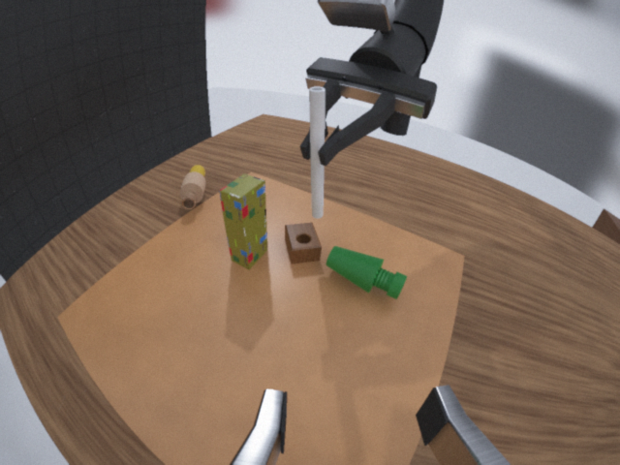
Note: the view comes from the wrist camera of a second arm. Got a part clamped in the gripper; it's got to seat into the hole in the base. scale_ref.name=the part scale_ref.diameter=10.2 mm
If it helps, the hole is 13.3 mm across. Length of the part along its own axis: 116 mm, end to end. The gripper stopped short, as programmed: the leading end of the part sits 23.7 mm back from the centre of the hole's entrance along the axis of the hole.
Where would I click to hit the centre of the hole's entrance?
[303, 238]
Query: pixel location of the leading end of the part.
[317, 214]
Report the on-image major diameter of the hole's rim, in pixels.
14 px
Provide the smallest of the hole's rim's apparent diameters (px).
9 px
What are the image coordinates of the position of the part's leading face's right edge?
[323, 214]
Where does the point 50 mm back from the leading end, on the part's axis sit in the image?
[317, 170]
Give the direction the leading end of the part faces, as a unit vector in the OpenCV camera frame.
[0.02, 0.63, 0.77]
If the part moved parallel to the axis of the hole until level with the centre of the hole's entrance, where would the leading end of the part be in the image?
[315, 233]
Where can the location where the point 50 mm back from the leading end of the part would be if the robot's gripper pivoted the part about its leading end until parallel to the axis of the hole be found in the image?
[322, 164]
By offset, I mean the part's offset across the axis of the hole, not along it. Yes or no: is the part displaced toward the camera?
No
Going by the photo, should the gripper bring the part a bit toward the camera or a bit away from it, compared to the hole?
A bit toward the camera, 7.7 mm.
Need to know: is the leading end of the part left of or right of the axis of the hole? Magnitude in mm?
Right, 10.7 mm
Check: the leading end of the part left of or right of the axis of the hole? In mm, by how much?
Right, 10.7 mm
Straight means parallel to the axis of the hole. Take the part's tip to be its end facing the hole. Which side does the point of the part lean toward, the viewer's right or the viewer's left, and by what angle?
The viewer's right, 5°
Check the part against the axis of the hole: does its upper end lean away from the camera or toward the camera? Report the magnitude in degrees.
Toward, 10°
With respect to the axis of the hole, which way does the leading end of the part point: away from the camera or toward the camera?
Away
